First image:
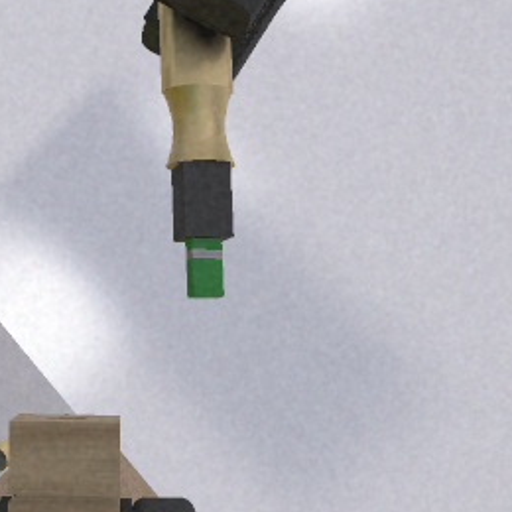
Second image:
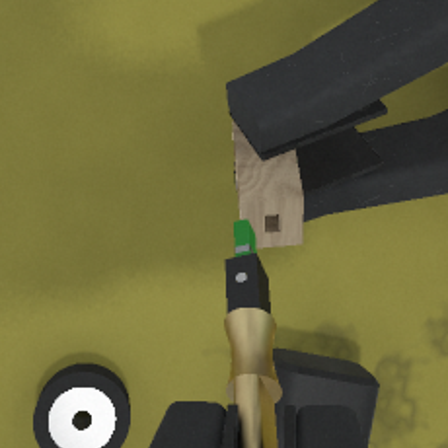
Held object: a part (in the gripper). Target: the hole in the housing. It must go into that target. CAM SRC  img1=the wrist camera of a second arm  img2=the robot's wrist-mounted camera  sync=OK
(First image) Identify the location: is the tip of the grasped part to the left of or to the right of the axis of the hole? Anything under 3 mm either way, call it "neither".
right
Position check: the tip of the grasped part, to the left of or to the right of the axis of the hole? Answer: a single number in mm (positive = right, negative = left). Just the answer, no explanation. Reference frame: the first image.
21.0
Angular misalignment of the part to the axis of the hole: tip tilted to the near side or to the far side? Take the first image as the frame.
near side
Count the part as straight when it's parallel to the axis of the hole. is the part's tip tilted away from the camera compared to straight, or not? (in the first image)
no
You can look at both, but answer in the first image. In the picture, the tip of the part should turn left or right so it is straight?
left
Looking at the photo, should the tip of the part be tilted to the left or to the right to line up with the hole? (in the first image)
To the left.
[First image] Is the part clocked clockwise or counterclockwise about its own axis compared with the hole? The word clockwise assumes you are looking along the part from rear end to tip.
counterclockwise
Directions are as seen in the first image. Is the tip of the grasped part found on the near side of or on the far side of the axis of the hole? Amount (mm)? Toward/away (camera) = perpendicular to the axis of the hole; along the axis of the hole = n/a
far side, 7.5 mm
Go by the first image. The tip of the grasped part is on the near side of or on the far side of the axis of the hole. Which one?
far side
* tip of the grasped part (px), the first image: x=205, y=297
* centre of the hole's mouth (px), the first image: x=66, y=418
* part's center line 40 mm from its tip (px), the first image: x=195, y=51
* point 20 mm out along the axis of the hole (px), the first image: x=67, y=283
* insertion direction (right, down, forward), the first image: [-0.01, 0.99, -0.10]
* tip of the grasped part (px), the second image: x=244, y=228
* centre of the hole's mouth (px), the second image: x=272, y=224
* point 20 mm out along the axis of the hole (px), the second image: x=283, y=299
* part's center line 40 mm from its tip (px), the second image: x=256, y=433
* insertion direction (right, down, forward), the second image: [-0.09, -0.69, 0.72]
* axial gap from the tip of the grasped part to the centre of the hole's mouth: 18.3 mm
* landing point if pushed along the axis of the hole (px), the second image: x=237, y=157
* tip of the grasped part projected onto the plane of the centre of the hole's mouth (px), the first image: x=206, y=416
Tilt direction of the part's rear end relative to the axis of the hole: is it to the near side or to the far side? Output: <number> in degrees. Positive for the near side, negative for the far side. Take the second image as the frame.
-1
